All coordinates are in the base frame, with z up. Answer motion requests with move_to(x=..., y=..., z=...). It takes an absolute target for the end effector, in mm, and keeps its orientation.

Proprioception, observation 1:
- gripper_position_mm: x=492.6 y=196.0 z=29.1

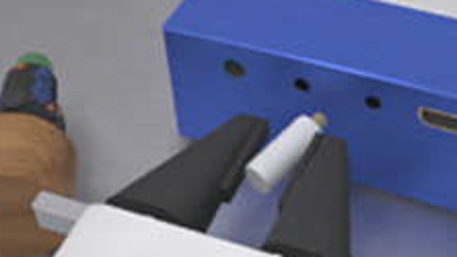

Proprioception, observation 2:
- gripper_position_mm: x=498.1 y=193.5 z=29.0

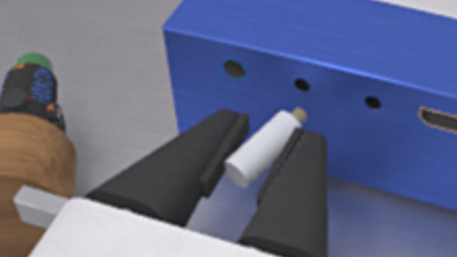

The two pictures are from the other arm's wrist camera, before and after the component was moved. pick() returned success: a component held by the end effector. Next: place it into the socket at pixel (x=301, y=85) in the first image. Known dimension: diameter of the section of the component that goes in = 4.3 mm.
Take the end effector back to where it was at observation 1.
move_to(x=492.6, y=196.0, z=29.1)
